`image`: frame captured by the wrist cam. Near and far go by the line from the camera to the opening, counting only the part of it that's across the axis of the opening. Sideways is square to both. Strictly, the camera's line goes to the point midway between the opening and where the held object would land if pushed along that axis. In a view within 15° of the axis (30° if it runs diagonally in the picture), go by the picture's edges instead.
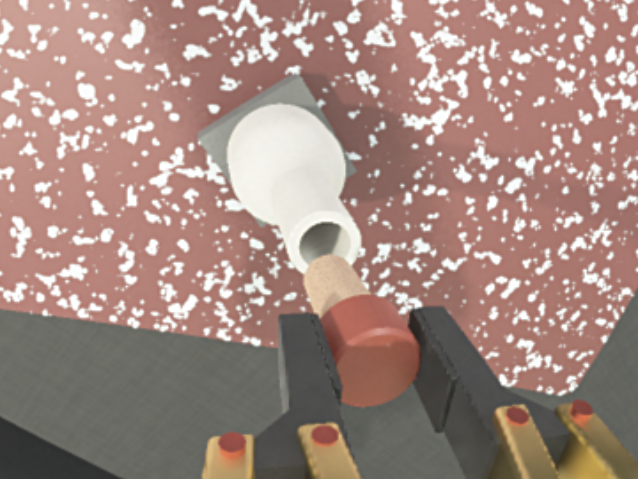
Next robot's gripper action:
Swing the gripped bung's tail end 2.7° left, pivoting on its tip. Move the gripped bung 3.0 mm right and 2.0 mm towards the camera. Then guide it straight in.

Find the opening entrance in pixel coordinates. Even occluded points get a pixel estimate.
(325, 245)

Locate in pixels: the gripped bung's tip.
(328, 277)

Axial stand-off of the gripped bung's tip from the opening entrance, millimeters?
14.0 mm

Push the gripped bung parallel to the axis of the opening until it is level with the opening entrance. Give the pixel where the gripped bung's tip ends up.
(318, 255)
